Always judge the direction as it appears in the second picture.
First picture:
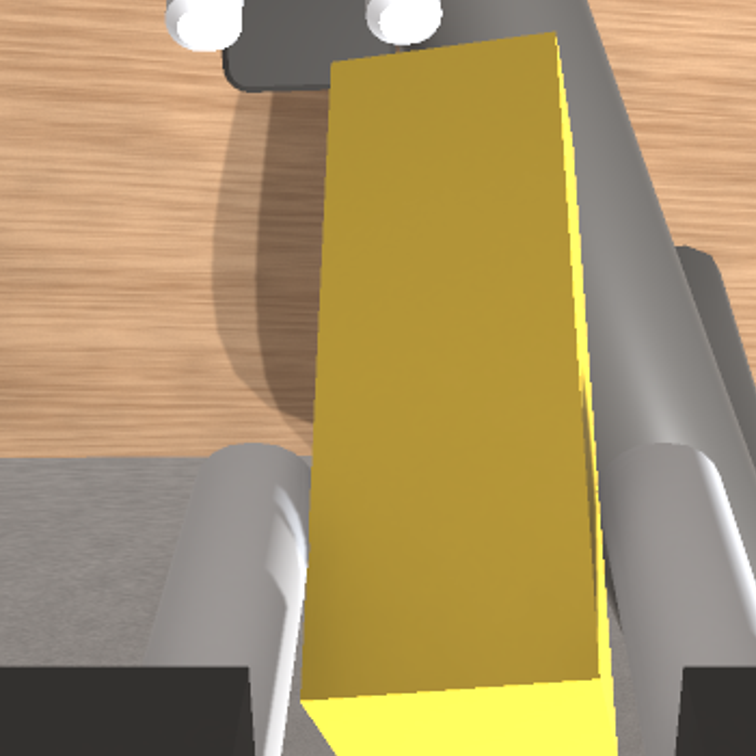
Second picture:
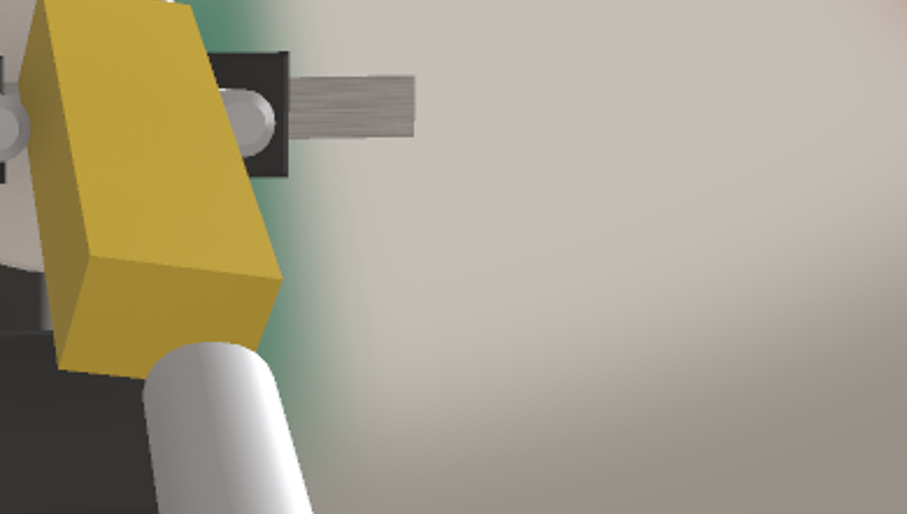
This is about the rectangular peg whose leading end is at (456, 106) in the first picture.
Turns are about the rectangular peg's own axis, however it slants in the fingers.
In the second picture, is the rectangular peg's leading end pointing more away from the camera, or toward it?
toward
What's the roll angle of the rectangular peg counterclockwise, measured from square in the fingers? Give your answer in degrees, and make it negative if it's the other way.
-10.1
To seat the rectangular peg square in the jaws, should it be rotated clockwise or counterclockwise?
counterclockwise
